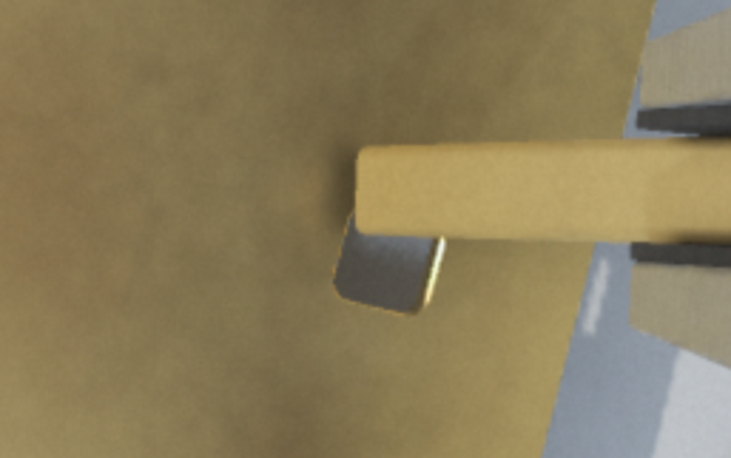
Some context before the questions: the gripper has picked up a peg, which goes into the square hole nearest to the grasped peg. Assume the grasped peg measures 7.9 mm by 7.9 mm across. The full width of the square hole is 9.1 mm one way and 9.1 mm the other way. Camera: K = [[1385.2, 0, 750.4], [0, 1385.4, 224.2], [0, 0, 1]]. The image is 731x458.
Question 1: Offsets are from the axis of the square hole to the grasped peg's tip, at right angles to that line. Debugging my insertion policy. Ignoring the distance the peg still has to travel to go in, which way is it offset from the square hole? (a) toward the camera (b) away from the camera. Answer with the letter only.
a
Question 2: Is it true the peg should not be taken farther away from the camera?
No
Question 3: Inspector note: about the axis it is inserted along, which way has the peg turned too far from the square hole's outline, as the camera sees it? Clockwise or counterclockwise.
counterclockwise
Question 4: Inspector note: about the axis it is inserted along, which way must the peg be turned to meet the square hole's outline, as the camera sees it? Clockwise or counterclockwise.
clockwise
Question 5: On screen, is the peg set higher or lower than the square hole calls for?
higher
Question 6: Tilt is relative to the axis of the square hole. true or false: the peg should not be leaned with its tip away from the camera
false
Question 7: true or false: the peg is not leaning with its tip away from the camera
true
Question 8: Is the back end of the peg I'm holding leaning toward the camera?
No.
